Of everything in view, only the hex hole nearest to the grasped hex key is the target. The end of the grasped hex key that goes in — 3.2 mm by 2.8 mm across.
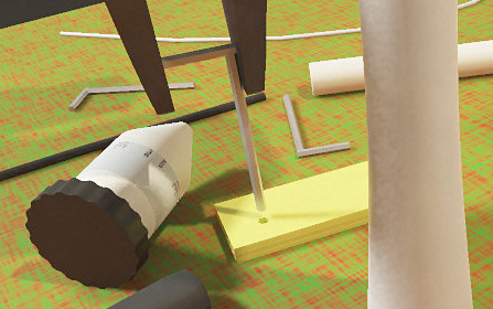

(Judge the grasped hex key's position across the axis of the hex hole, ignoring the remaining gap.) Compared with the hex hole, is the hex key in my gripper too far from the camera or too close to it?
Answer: It's too far from the camera.
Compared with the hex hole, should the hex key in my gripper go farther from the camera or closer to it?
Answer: It should go closer to the camera.
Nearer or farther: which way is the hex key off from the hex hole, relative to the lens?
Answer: Farther
